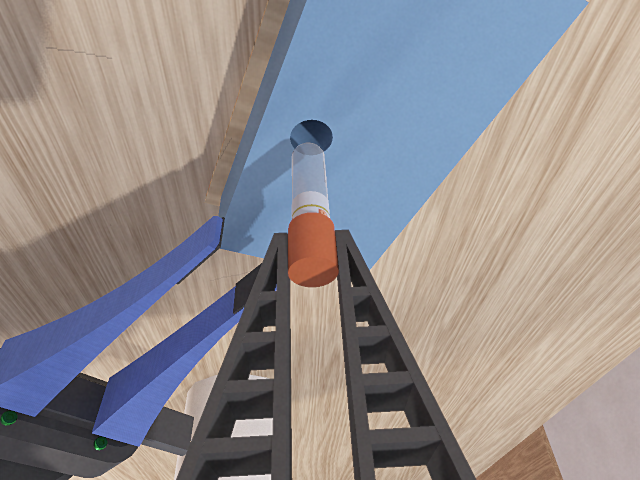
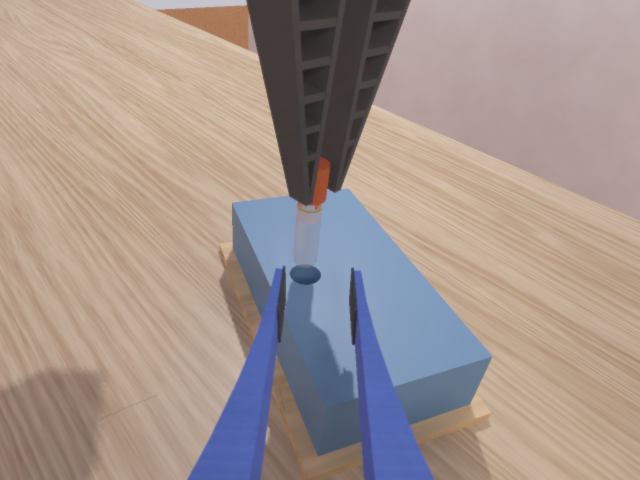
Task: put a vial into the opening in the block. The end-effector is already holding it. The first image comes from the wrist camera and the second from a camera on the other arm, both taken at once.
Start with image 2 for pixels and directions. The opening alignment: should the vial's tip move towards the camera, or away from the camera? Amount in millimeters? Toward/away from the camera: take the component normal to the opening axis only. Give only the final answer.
Away, 1.0 mm

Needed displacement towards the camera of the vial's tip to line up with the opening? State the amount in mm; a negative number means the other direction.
-1.0
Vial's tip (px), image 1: [308, 154]
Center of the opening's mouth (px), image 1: [311, 138]
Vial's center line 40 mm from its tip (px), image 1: [313, 272]
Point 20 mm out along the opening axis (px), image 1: [314, 185]
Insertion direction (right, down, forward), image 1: [-0.05, -0.75, 0.66]
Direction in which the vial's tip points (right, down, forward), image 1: [-0.05, -0.75, 0.66]
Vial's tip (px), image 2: [304, 260]
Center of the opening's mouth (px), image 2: [305, 274]
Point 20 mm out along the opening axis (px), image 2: [309, 231]
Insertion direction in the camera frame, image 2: [-0.09, 0.81, 0.58]
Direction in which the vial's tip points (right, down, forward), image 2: [-0.09, 0.81, 0.58]
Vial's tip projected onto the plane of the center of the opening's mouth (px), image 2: [303, 275]
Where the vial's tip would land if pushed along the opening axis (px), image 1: [307, 138]

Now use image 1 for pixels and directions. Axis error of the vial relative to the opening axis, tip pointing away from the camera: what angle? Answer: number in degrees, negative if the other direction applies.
0

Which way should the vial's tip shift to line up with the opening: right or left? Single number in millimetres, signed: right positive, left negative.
1.2

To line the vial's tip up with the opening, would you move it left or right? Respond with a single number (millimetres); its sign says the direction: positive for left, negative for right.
-1.2
